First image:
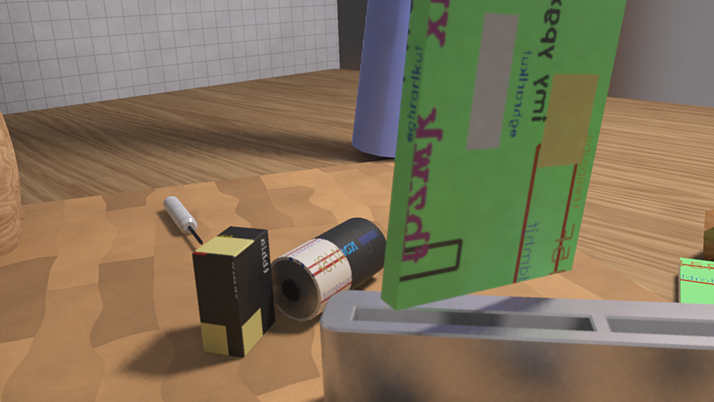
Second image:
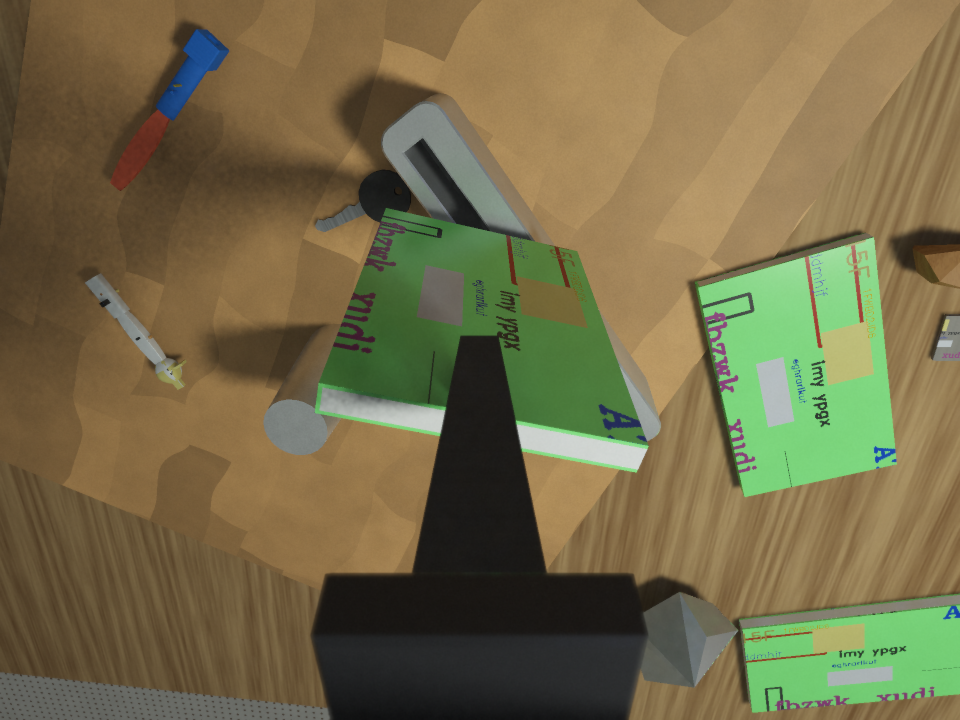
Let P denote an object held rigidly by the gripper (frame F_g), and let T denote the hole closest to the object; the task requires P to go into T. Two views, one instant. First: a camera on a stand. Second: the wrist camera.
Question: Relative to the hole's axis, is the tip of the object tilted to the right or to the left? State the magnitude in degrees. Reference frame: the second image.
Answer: 6° left
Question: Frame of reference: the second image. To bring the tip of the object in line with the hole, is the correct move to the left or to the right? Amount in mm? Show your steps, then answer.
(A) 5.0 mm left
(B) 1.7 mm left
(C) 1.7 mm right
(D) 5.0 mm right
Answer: Tip at [480, 239], hole at [472, 226]
Gap along the axis ≈ 11.8 mm
Pushed straight in, it lands at [483, 232]
Its miss has a component of 12.0 px to the right
Scale that way ≈ 2.4 px/mm
Offset = 12.0 / 2.4 = 5.0 mm
So: A
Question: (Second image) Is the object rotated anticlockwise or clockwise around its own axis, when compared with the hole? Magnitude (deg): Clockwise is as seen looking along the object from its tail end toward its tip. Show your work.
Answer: Across its tip, its midline runs from [384, 218] to [574, 260]
Matched to the hole, that would run from [419, 159] to [535, 310]
So it's rolled about 40° anticlockwise
So: 40° anticlockwise
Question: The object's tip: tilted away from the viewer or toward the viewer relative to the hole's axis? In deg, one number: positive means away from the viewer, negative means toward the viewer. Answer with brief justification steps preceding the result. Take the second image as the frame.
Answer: Tip at [480, 239]
50 mm back along its center line: [481, 291]
If it were straight, that would be at [469, 280]
The difference has a component of 6.7 px away from the viewer
At about 2.82 px/mm, that's 6.7 / 2.82 = 2.4 mm
Its tail end leans asin(2.4 / 50) = 3° that way, so its tip points toward the viewer
So: -3
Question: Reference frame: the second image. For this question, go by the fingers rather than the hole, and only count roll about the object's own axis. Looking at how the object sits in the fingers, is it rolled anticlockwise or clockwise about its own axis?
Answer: clockwise
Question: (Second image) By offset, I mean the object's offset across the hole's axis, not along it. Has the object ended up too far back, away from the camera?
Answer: Yes
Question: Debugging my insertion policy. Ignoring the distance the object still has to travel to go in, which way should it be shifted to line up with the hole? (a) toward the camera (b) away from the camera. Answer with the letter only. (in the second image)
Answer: a
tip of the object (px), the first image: [483, 283]
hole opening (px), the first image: [469, 317]
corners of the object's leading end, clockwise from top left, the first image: [380, 298], [553, 261], [571, 270], [396, 310]
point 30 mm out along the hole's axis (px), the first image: [471, 235]
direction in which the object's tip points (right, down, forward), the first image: [-0.08, 0.95, 0.31]
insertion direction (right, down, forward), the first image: [0.03, 0.95, 0.32]
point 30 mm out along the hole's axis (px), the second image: [465, 247]
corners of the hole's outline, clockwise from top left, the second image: [403, 152], [422, 138], [535, 294], [517, 306]
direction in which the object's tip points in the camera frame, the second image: [0.00, -0.51, 0.86]
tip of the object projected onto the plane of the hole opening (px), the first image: [482, 314]
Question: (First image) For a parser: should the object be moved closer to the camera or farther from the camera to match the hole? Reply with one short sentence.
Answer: It should be moved closer to the camera.
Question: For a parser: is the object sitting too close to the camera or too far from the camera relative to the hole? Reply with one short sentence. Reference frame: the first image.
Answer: It is too far from the camera.
